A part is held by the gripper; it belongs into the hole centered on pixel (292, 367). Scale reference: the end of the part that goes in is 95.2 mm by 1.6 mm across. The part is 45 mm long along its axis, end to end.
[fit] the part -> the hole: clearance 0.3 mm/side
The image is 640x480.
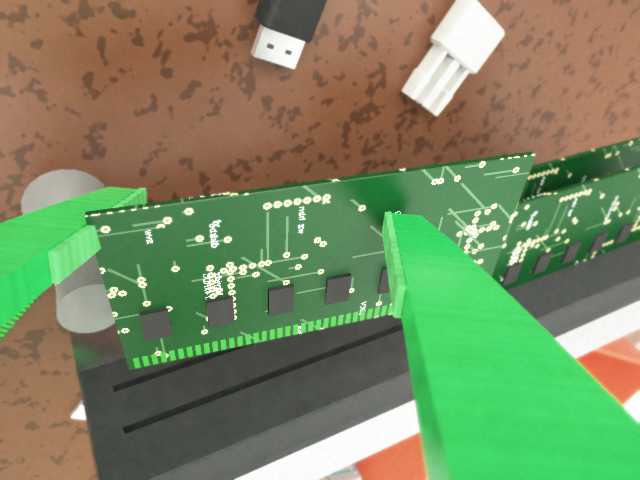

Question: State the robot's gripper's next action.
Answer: Turn the part 9 degrees counterclockwise, as seen from its back end. Shift the part 7.8 mm left and 4.5 mm to the far side. Then push it straight in.

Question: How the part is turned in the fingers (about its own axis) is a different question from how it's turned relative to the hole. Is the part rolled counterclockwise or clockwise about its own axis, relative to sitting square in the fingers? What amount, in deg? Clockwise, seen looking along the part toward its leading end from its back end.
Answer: counterclockwise, 23 degrees
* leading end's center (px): [322, 326]
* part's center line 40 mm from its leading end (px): [334, 198]
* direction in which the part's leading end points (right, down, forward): [-0.05, 0.77, 0.64]
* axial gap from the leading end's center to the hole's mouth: 23.5 mm
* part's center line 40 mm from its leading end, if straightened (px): [333, 197]
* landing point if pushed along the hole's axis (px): [318, 382]
